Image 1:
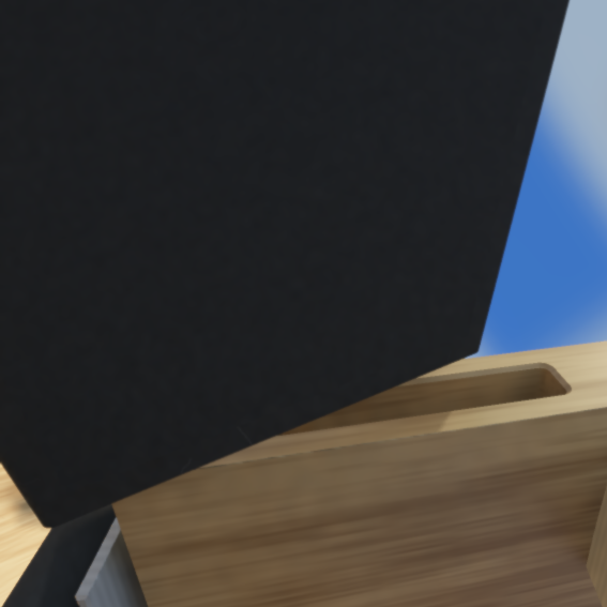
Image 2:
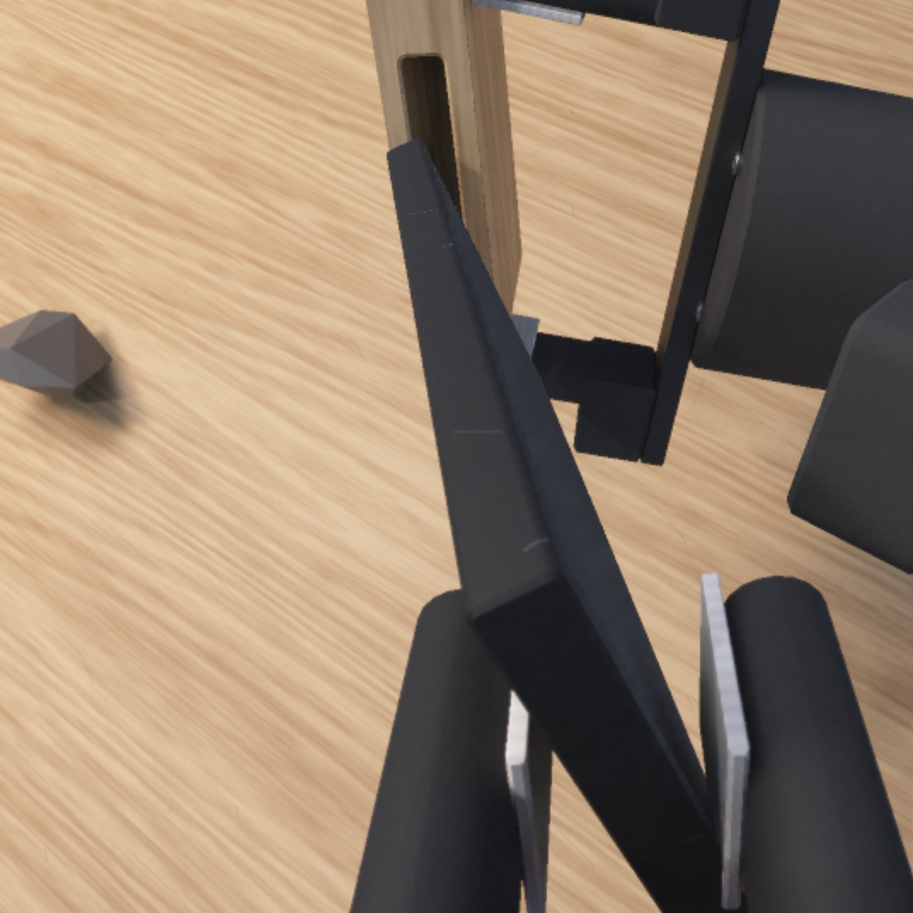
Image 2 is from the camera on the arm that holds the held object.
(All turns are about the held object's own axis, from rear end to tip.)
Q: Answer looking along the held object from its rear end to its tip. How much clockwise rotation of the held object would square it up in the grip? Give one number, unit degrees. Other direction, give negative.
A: 19
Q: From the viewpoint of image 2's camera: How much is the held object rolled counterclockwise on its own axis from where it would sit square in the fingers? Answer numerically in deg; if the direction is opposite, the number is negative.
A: 19
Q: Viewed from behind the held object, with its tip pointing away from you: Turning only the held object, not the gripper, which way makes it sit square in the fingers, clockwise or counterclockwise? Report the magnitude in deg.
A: Clockwise, 19°
